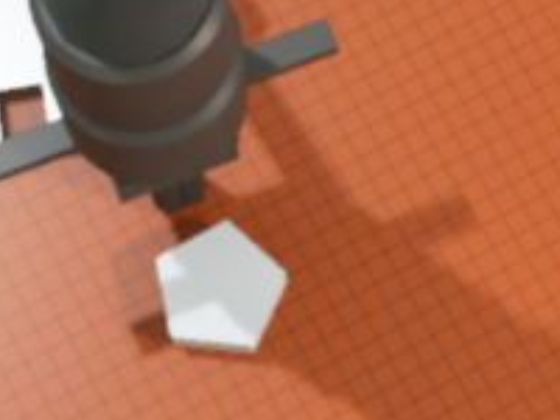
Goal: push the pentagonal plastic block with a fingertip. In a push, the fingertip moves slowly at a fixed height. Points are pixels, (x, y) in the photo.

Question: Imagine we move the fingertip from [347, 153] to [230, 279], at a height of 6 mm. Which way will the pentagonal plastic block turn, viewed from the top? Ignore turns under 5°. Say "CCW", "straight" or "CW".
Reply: straight
